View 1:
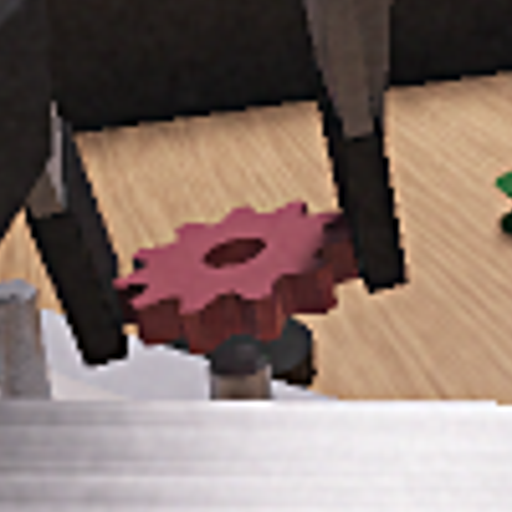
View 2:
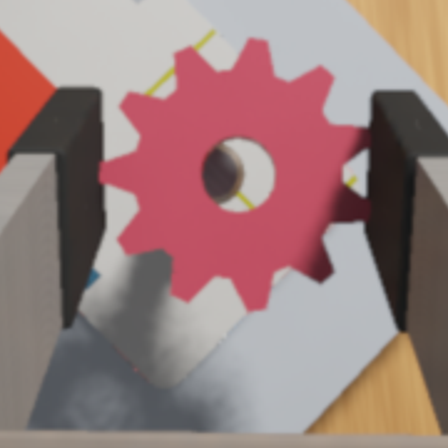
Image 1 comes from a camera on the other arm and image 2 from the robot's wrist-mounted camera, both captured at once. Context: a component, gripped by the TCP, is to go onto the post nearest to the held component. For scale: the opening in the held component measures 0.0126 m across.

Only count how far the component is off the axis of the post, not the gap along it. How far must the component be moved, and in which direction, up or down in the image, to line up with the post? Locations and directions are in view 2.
1.3 mm up
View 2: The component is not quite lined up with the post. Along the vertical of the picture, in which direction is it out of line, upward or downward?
Downward
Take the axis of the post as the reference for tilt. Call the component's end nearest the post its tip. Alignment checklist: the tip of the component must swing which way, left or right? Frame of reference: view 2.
left
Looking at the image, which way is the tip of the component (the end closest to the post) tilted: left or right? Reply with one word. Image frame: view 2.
right
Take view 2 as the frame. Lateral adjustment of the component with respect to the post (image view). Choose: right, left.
Left
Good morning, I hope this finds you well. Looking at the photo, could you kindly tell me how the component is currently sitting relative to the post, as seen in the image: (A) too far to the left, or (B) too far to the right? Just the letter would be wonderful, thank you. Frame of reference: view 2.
B
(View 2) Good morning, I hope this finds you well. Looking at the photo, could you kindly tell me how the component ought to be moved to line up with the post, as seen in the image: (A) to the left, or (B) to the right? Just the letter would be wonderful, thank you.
A
